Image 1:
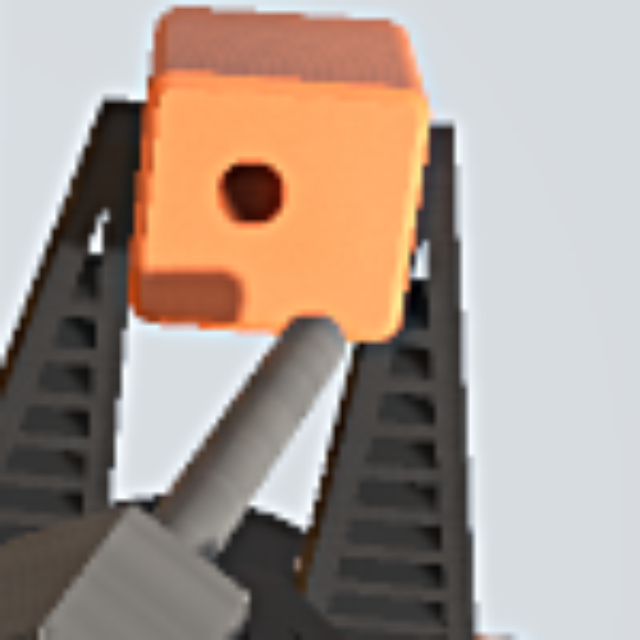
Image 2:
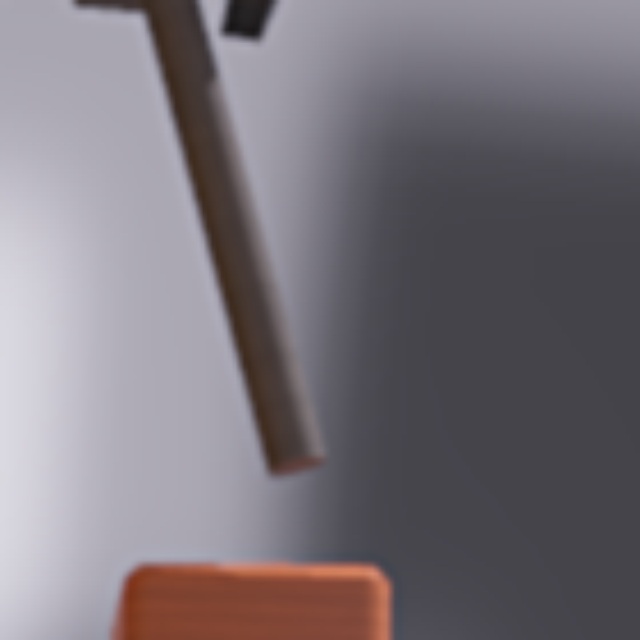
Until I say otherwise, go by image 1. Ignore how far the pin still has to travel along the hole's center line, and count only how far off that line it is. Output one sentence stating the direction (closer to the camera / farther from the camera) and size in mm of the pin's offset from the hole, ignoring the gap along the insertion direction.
The pin is 11.0 mm farther from the camera.
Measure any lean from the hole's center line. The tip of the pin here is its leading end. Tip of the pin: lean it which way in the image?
Left
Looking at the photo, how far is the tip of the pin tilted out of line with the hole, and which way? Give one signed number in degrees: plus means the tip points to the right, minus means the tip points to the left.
16°
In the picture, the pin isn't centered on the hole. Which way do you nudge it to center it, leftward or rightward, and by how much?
Leftward, 4.8 mm
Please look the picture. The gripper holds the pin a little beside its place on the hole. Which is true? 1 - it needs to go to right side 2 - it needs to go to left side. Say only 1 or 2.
2
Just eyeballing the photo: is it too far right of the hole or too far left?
It's too far right.
